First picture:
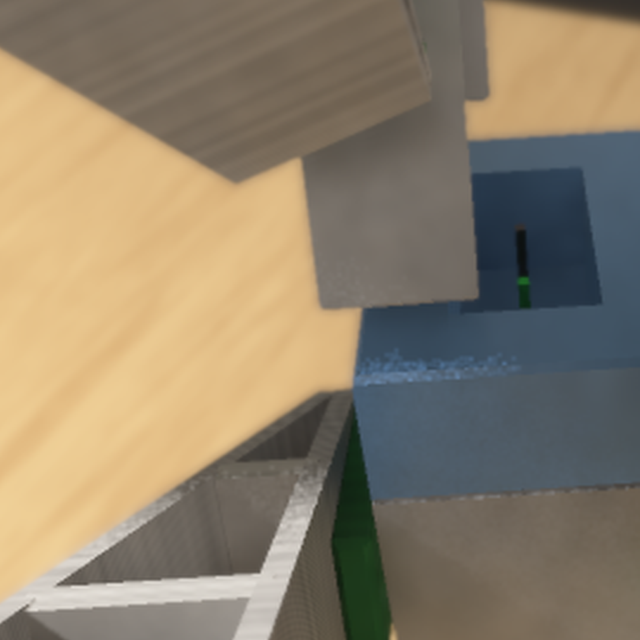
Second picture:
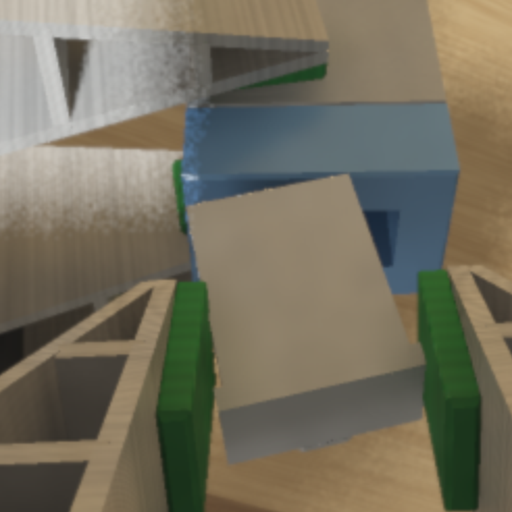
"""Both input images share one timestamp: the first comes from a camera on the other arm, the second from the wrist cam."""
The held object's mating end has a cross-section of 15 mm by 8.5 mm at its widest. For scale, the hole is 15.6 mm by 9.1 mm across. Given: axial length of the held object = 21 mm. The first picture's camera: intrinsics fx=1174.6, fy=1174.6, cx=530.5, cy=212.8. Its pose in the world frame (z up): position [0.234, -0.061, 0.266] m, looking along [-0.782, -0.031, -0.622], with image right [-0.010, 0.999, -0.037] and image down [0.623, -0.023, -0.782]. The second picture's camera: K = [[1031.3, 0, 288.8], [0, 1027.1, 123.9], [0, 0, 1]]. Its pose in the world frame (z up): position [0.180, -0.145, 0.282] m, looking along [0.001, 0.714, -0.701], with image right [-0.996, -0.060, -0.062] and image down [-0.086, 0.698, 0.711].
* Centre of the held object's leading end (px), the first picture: [402, 251]
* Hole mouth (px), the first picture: [520, 234]
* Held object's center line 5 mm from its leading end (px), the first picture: [394, 172]
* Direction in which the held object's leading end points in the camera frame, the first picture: [0.04, 0.93, 0.38]
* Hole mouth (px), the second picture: [318, 240]
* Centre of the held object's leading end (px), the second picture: [269, 216]
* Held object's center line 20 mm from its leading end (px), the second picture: [322, 405]
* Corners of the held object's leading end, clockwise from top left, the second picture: [185, 203], [347, 171], [347, 228], [195, 260]
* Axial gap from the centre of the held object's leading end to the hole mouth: 2.6 mm
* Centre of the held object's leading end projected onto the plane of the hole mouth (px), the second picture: [269, 195]
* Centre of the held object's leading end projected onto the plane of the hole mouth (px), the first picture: [407, 287]

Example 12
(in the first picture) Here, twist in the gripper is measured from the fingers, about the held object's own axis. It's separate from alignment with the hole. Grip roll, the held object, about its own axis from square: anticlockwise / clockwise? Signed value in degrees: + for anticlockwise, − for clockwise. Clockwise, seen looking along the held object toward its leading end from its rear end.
-0.1

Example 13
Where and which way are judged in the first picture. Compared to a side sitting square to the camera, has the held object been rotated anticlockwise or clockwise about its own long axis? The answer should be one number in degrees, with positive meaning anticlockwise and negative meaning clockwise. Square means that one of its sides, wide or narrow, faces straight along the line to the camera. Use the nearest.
-3.2

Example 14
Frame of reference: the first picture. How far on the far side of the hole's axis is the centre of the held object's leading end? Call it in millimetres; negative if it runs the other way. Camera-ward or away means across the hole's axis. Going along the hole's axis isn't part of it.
-4.4

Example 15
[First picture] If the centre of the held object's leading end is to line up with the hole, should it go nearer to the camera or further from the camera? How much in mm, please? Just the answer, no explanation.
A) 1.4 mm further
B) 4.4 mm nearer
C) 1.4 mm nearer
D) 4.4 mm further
D

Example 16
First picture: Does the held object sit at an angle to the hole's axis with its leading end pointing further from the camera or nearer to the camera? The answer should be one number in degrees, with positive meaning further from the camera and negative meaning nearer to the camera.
-11.4

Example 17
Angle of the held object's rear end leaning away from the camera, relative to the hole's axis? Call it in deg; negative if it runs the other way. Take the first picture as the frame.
11.4

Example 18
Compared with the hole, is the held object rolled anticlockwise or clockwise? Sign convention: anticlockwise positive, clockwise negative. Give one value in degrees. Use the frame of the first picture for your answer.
2.8

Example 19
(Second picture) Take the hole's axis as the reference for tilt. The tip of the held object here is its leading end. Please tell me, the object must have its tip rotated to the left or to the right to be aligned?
To the right.

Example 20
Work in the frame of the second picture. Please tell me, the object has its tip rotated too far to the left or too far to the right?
Too far to the left.
